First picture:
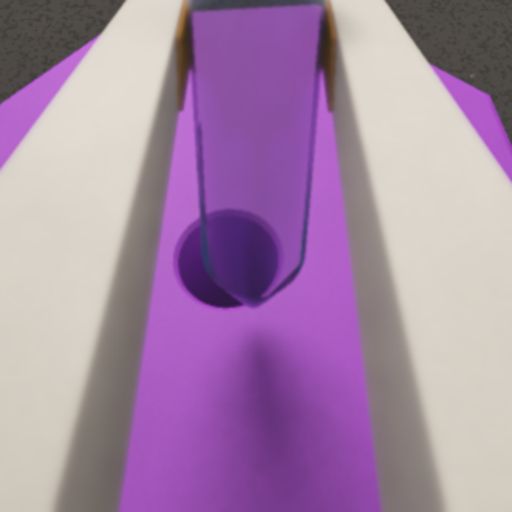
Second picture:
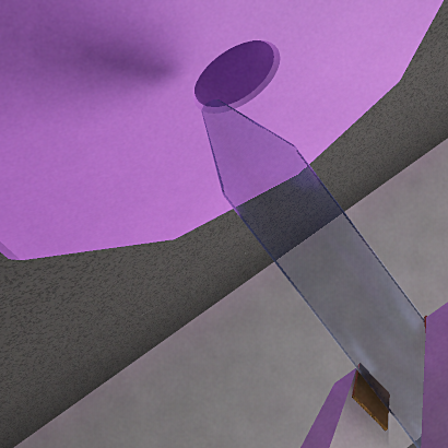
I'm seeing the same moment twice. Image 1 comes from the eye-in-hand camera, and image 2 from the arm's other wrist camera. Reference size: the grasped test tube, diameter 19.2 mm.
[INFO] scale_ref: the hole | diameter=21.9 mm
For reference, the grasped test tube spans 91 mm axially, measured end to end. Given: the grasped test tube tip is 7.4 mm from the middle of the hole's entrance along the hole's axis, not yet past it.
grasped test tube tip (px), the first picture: [253, 296]
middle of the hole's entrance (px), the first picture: [228, 256]
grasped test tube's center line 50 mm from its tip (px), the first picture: [255, 133]
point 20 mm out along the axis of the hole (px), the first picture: [227, 202]
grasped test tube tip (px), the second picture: [211, 107]
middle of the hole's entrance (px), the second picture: [238, 78]
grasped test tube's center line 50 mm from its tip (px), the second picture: [350, 290]
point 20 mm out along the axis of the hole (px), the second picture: [289, 147]
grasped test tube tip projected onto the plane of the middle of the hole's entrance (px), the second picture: [190, 78]
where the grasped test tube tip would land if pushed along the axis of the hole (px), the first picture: [253, 315]

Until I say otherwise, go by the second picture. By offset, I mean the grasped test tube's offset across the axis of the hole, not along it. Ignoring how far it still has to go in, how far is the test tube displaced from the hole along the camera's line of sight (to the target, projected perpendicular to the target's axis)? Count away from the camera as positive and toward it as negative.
-11 mm

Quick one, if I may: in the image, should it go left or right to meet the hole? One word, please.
right

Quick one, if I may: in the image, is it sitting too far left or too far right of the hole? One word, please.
left

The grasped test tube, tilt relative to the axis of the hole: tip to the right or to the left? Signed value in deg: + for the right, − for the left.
0.0

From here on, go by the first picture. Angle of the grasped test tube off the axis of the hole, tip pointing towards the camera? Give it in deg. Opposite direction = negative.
0.0

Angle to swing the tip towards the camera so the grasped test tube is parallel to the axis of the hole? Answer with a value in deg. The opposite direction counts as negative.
0.0
